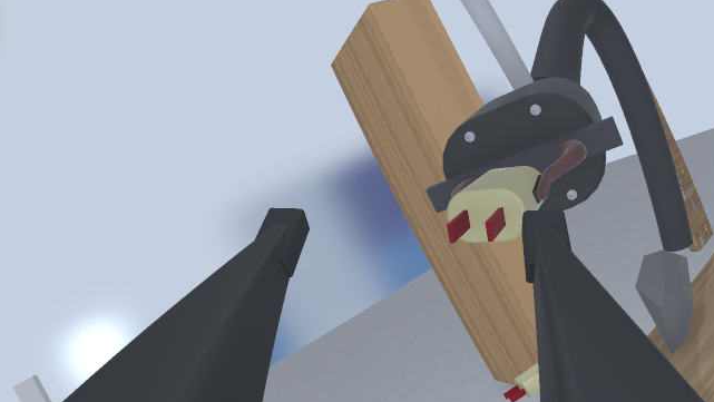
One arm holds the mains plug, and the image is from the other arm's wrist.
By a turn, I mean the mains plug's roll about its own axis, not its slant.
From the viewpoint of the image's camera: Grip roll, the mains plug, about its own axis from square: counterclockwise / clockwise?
clockwise
